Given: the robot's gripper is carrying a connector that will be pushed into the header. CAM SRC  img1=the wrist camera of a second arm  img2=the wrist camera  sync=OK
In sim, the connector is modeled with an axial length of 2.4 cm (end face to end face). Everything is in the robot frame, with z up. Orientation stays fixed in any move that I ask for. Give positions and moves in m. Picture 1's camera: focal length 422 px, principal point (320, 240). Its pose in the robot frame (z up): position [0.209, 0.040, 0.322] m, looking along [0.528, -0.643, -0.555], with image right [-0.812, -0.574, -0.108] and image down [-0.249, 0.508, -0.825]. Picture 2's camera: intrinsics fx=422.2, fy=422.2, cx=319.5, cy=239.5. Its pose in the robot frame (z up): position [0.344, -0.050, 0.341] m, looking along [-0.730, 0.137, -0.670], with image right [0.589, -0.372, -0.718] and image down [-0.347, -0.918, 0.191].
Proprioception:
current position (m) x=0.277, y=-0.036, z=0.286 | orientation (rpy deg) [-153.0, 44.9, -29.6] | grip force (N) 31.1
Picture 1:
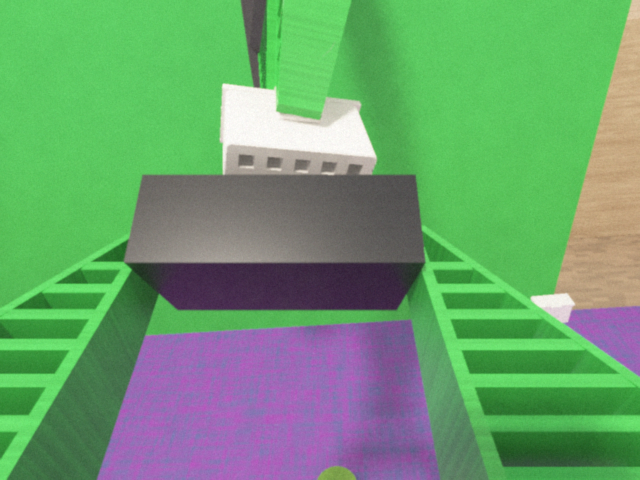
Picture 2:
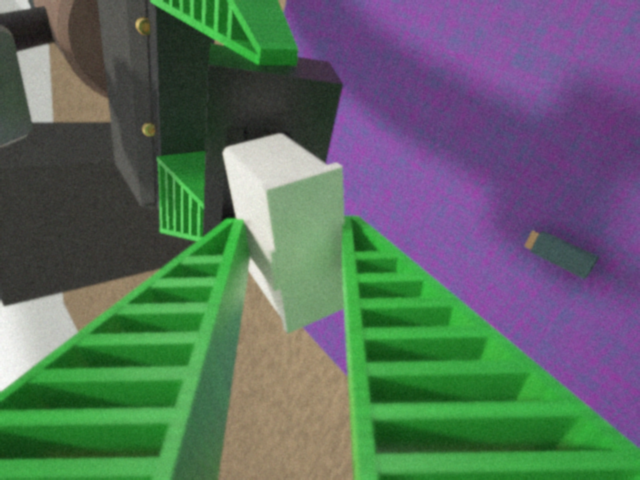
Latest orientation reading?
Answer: [-153.0, 44.9, -29.6]
